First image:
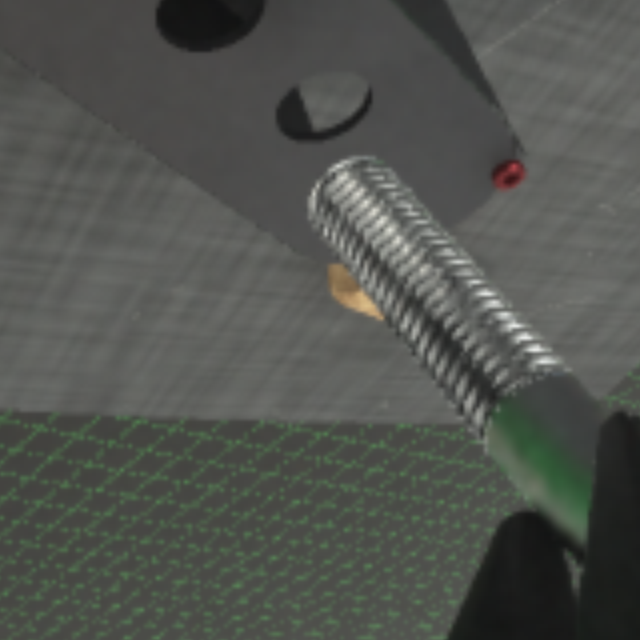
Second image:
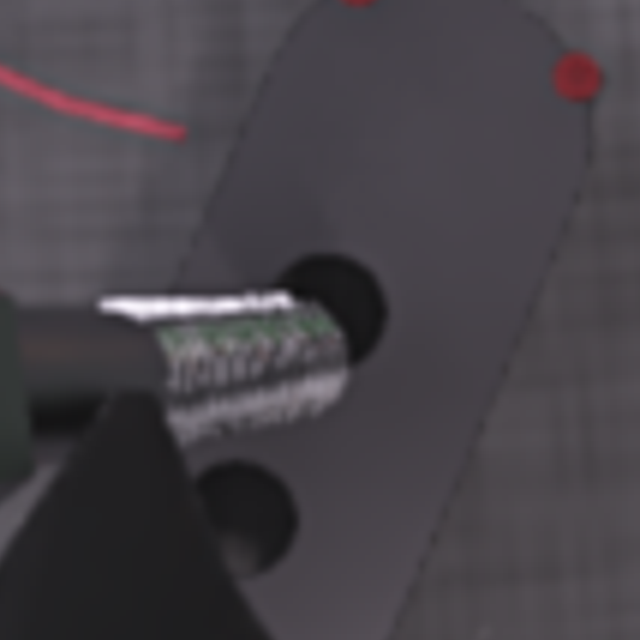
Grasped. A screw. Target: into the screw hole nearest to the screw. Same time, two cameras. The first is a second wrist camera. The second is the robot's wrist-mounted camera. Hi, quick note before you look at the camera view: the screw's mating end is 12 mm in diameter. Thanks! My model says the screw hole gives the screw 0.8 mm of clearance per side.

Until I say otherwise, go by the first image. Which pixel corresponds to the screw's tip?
(348, 194)

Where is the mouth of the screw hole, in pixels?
(324, 107)

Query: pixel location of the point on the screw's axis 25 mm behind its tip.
(451, 317)

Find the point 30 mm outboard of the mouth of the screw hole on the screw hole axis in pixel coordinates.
(394, 285)

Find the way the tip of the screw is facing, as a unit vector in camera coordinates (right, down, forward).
[-0.48, -0.51, 0.72]

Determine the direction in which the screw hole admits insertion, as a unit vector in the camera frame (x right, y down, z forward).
[-0.32, -0.73, 0.61]

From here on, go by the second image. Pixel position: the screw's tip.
(295, 358)

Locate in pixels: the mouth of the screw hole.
(327, 312)

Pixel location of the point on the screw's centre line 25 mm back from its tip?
(193, 370)

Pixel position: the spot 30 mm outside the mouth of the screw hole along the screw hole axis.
(311, 321)

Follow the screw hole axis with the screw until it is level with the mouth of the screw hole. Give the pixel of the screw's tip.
(306, 348)

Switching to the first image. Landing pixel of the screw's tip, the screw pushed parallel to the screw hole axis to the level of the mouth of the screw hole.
(307, 89)

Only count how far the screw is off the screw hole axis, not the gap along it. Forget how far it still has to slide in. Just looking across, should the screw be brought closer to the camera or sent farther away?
farther away

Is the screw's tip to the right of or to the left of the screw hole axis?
left

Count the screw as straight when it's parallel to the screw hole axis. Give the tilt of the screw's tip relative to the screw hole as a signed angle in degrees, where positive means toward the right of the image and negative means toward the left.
-13°

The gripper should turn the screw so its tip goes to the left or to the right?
So the tip goes to the right.

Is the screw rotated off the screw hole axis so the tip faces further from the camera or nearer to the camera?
further

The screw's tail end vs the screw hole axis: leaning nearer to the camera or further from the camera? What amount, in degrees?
11 deg nearer
